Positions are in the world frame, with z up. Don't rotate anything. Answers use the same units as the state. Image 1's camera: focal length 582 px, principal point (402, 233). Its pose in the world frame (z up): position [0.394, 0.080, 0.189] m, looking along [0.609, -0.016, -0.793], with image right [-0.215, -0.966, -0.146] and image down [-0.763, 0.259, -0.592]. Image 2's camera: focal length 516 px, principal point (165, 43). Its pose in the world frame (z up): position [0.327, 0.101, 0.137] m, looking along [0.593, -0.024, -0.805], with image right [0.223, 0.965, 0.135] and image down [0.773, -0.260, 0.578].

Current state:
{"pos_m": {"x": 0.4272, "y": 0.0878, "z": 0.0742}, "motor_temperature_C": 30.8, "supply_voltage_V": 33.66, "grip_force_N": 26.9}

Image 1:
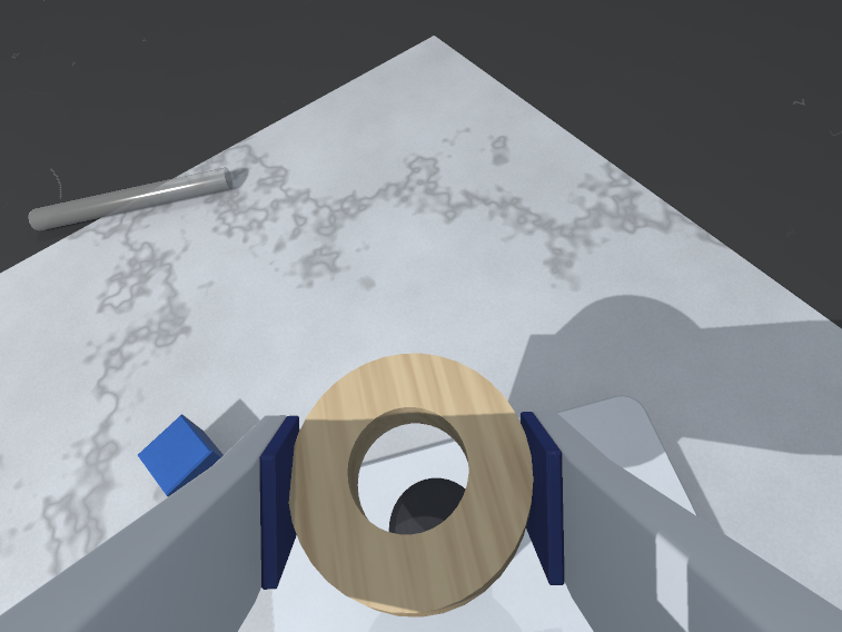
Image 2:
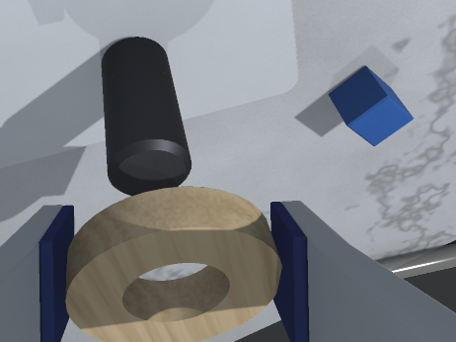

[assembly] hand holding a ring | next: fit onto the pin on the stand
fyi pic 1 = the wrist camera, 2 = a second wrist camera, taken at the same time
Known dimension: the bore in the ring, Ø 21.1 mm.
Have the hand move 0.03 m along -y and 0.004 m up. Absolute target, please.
{"x": 0.4272, "y": 0.0578, "z": 0.0782}
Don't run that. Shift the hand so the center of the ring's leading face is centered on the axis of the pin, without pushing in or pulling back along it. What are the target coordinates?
{"x": 0.4219, "y": 0.0868, "z": 0.0742}
